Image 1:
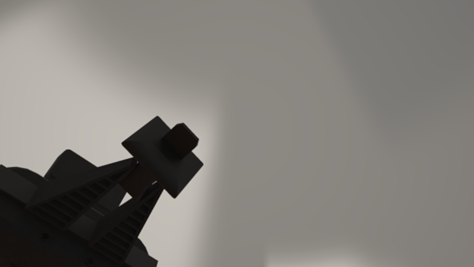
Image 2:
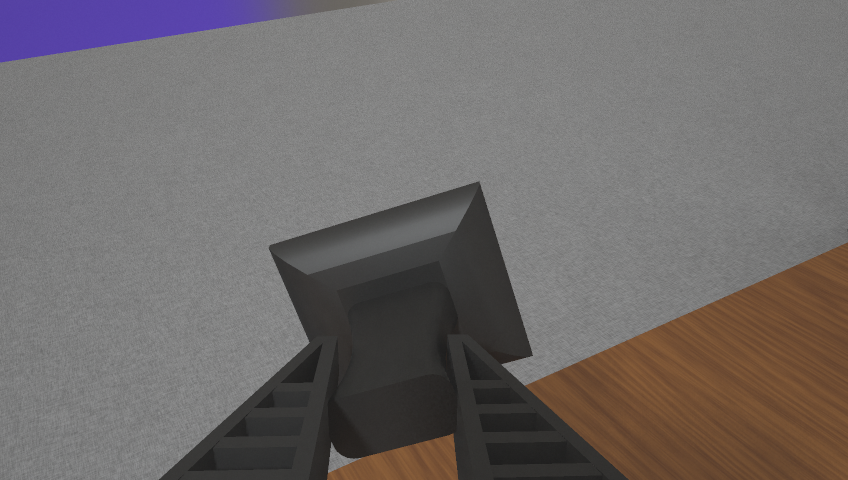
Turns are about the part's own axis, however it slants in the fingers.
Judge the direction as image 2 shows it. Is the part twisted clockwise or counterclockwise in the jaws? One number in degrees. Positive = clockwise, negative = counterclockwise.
-19
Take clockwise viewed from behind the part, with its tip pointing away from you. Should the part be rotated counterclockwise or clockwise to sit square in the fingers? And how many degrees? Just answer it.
Clockwise, 19°
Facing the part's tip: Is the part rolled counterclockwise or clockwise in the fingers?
Clockwise
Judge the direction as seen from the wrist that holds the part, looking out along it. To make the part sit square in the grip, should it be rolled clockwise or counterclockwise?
Clockwise
